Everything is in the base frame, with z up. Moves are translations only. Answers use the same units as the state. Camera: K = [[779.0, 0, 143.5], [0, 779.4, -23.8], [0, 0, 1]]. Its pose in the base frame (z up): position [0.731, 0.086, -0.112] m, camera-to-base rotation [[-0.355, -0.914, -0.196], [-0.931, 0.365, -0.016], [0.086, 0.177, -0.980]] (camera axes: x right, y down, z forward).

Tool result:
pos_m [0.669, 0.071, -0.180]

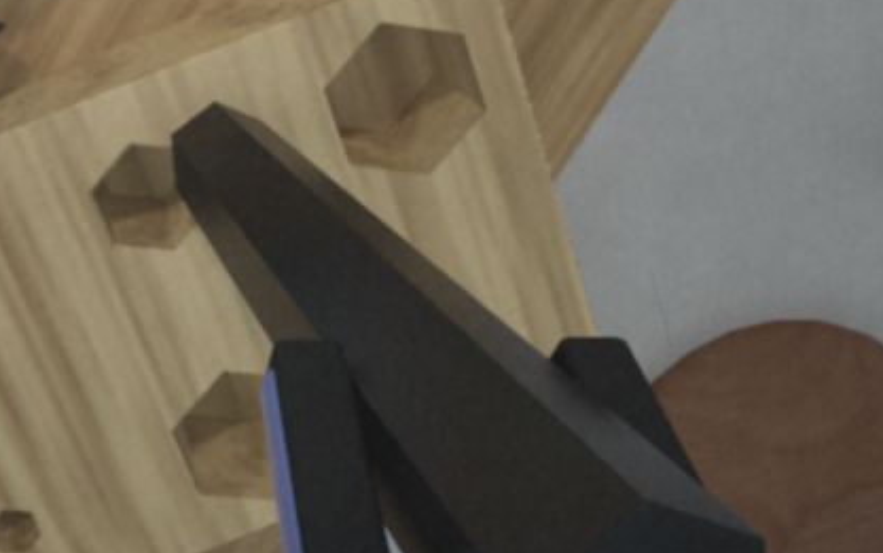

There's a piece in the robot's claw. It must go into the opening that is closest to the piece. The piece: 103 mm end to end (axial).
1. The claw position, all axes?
[0.669, 0.071, -0.180]

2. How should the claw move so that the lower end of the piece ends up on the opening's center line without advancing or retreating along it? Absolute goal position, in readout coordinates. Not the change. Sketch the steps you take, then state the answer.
Now at [0.669, 0.071, -0.180]
Move by [-0.005, 0.016, 0.000]
x: 0.669 - 0.005 = 0.664
y: 0.071 + 0.016 = 0.087
z: -0.180 + 0.000 = -0.180
=> [0.664, 0.087, -0.180]
